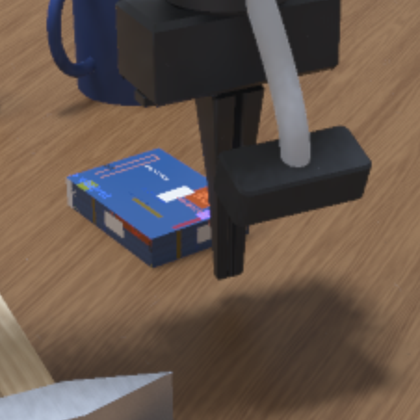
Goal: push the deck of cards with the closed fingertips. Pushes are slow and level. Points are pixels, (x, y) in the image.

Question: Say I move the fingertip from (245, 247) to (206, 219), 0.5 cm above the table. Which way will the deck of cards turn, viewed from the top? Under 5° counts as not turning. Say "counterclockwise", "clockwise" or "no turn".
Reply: counterclockwise
